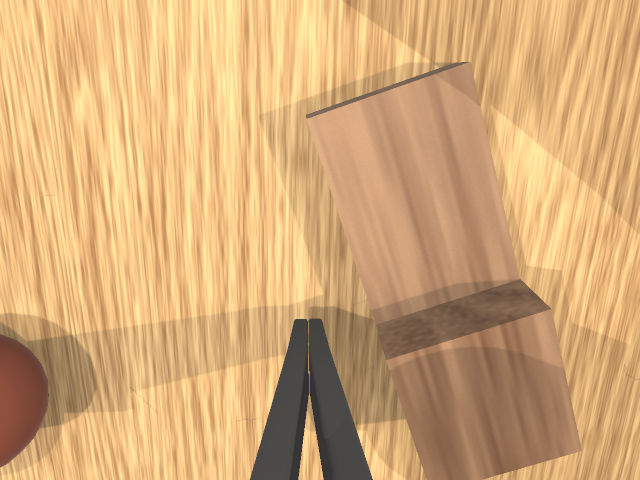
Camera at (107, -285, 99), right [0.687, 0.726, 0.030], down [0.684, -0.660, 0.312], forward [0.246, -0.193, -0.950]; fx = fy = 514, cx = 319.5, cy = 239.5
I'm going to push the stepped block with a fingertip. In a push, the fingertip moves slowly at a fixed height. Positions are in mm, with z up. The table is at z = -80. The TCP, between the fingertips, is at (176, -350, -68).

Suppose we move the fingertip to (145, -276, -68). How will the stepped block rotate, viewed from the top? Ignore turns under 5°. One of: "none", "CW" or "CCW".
CW

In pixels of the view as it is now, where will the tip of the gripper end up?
(406, 138)
